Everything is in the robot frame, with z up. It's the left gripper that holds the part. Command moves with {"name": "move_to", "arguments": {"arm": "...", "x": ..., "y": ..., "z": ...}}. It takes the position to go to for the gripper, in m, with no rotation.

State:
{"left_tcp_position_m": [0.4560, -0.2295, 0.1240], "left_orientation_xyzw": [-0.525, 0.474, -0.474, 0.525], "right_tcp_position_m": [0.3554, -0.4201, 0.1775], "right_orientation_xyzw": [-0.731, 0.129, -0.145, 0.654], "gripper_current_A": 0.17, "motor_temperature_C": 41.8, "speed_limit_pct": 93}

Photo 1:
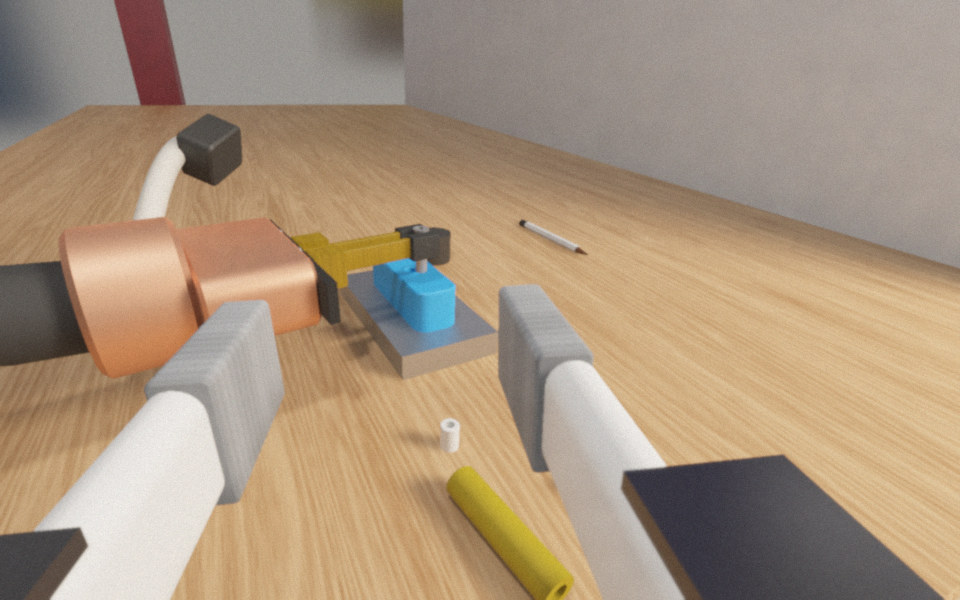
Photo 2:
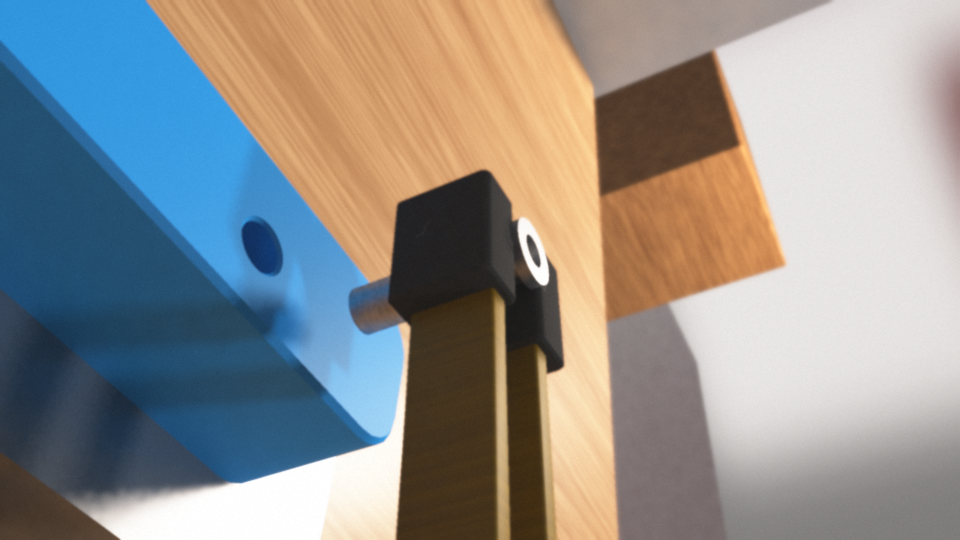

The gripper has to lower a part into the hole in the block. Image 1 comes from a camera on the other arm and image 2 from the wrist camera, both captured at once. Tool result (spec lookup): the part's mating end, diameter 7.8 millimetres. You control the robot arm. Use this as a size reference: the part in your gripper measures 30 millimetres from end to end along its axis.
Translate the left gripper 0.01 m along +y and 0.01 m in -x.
{"name": "move_to", "arguments": {"arm": "left", "x": 0.4460, "y": -0.2195, "z": 0.1240}}
